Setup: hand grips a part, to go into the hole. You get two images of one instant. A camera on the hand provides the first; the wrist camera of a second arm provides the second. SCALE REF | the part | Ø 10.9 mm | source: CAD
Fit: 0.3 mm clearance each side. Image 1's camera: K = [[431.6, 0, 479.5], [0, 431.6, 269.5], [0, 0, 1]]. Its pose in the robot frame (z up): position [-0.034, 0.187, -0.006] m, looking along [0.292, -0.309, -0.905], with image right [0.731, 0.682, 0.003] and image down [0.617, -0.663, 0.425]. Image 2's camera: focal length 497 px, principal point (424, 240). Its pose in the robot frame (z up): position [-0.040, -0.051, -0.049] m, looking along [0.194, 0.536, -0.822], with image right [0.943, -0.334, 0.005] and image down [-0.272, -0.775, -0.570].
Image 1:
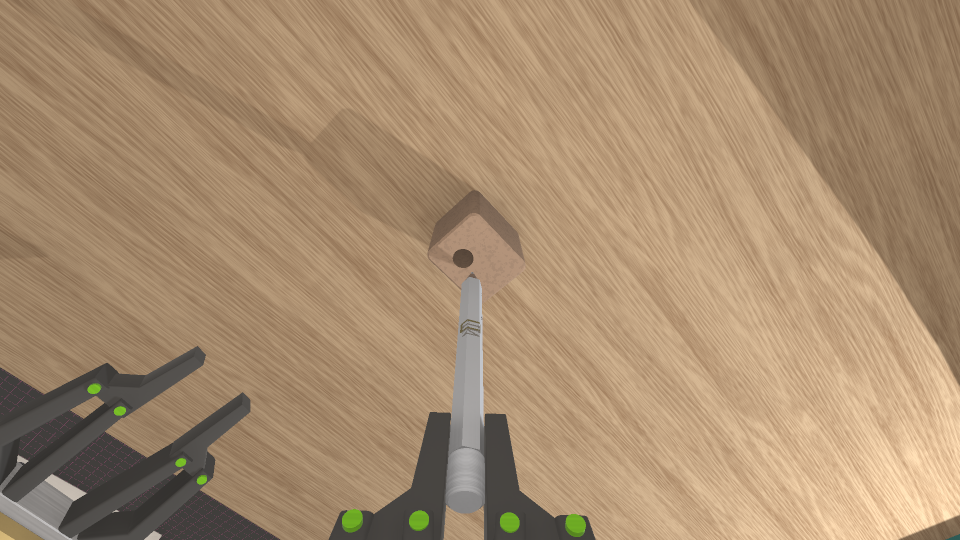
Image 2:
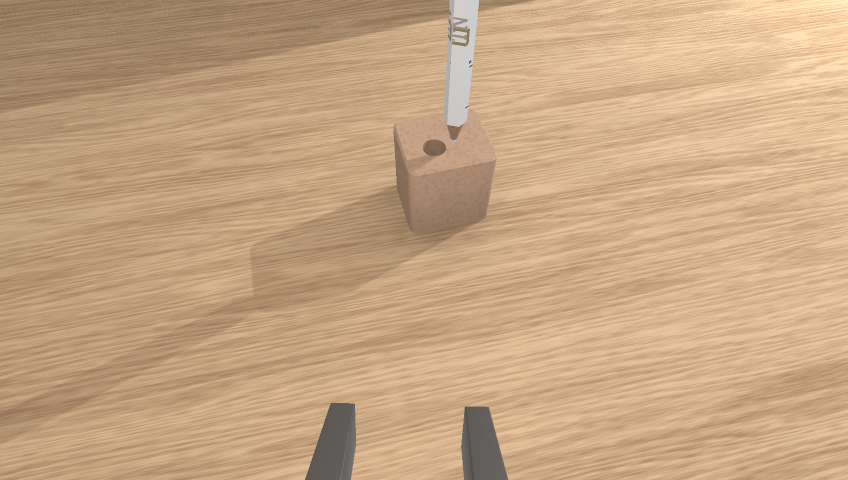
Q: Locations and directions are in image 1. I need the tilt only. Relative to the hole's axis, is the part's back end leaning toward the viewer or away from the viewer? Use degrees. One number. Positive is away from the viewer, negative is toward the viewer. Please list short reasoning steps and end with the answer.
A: Leading end at (472, 272)
50 mm back along its center line: (470, 321)
If it were straight, that would be at (470, 321)
The difference has a component of 0.3 px away from the viewer
At about 1.91 px/mm, that's 0.3 / 1.91 = 0.2 mm
Its back end leans asin(0.2 / 50) = 0° that way
So: 0

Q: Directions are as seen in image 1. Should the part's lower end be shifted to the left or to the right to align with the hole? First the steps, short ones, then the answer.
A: Leading end at (472, 272), hole at (463, 258)
Gap along the axis ≈ 2.0 mm
Pushed straight in, it lands at (472, 271)
Its miss has a component of 9.9 px to the right
Scale that way ≈ 1.81 px/mm
Offset = 9.9 / 1.81 = 5.5 mm
So: Left

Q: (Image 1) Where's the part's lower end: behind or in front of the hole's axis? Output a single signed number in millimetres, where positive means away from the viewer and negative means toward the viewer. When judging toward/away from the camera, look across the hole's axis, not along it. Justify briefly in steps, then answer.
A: Image 1: leading end at (472, 272), hole at (463, 258)
Image 2: leading end at (453, 143), hole at (434, 147)
Let g be the gap along the axis, d the offset away from image 1's camera, and s the offset to the right in image 1
s ≈ 5.4 mm
In image 1 it looks 7.5 mm out along the axis: 0.4 g + 0.92 d - 0.03 s = 7.5
In image 2 it looks 2.2 mm out along the axis: 0.71 g - 0.34 d + 0.61 s = 2.2
Solving: g = 2.0 mm, d = 7.4 mm
So: +7.4
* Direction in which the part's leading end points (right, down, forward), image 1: [0.00, -0.43, 0.90]
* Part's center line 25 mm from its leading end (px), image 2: (456, 102)
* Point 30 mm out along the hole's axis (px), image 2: (435, 98)
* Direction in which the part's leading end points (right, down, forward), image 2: [-0.01, 0.57, 0.82]
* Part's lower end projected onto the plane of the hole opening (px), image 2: (453, 146)
